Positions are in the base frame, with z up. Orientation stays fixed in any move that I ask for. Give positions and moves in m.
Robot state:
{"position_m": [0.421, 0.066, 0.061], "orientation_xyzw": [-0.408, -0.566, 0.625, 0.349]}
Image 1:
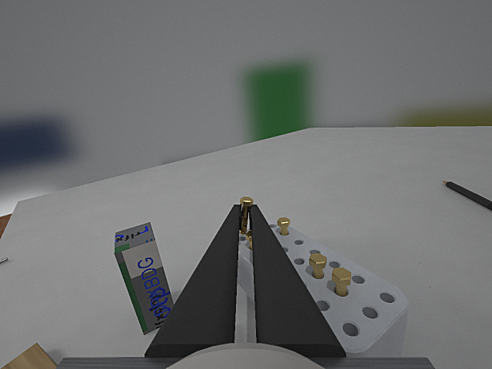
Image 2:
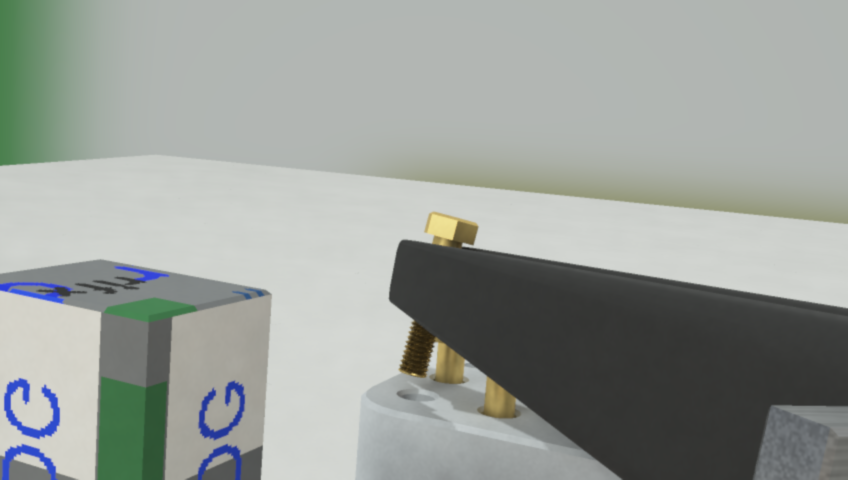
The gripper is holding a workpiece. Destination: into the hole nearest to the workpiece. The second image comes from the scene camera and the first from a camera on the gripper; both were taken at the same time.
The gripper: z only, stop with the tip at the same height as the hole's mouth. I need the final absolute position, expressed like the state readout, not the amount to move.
[0.421, 0.066, 0.058]
